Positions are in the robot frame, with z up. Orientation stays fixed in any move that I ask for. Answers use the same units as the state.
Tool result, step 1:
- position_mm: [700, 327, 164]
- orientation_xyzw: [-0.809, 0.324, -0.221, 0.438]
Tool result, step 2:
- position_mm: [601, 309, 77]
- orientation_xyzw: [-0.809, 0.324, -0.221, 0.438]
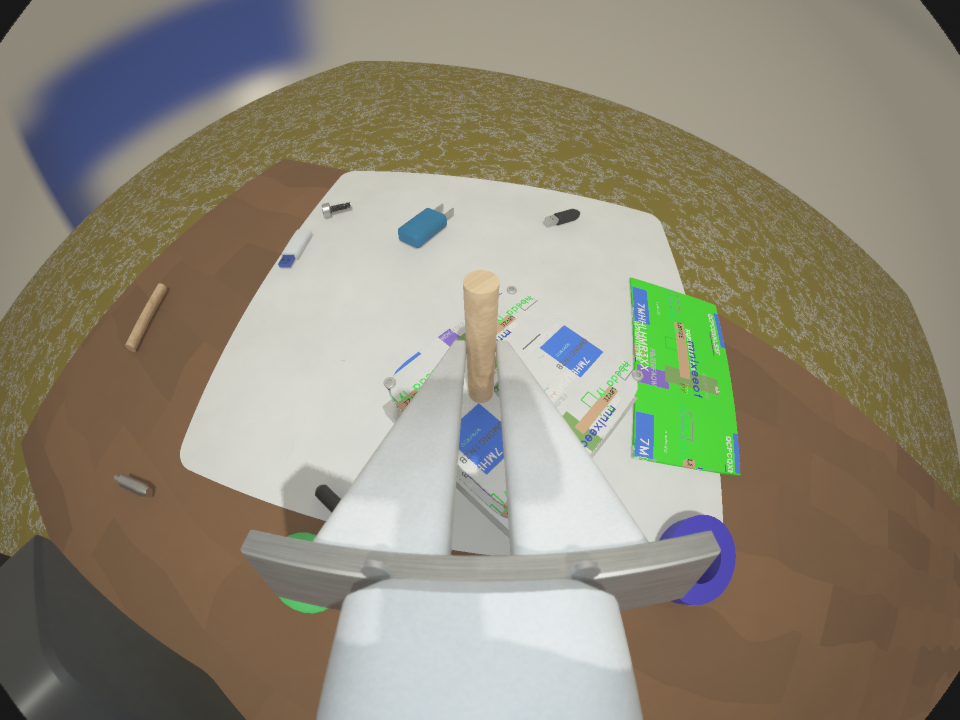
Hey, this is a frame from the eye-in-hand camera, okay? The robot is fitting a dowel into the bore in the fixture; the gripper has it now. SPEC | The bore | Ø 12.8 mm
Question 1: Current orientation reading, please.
[-0.809, 0.324, -0.221, 0.438]

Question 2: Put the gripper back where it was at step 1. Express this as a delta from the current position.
[99, 18, 87]
